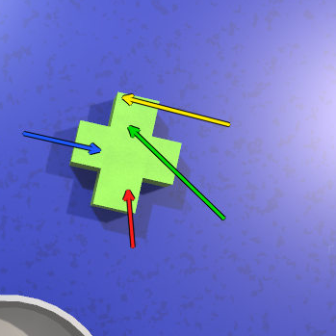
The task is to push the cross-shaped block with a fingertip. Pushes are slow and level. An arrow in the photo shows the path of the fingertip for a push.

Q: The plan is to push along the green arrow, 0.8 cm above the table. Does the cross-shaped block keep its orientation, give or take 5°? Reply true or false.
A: false
